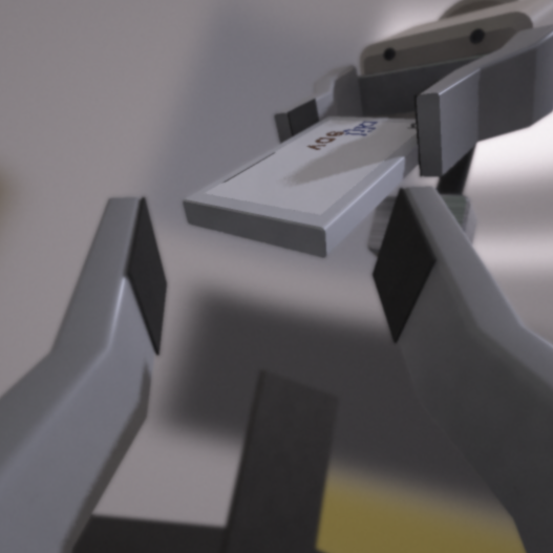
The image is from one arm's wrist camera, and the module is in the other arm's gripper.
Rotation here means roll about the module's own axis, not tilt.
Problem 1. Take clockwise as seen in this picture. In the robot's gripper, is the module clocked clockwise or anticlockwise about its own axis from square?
clockwise
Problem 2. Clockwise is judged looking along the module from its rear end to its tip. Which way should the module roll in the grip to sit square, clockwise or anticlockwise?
clockwise
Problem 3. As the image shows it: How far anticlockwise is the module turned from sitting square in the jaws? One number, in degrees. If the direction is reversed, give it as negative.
-8
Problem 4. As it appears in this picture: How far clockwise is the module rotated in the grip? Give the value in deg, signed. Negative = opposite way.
8
